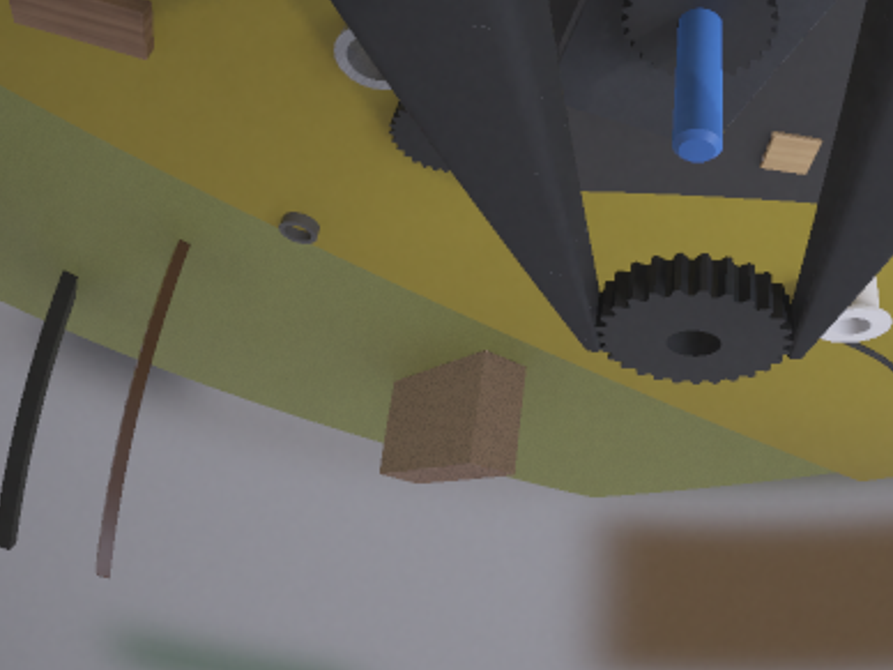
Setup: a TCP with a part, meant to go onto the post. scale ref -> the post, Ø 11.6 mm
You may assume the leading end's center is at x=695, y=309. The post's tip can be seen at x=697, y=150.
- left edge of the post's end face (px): x=678, y=150
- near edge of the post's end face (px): x=697, y=139
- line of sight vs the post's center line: 50 deg
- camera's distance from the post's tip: 14.8 cm
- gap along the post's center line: 33 mm
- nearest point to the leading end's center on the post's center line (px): x=694, y=277
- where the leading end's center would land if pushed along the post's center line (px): x=697, y=189
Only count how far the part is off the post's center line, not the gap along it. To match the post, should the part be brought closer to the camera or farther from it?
Closer
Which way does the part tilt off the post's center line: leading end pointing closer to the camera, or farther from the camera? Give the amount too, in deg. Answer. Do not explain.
farther, 5 deg
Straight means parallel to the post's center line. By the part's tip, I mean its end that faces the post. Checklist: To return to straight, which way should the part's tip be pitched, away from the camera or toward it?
The tip should be pitched 5° toward the camera.
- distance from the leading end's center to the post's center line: 15 mm
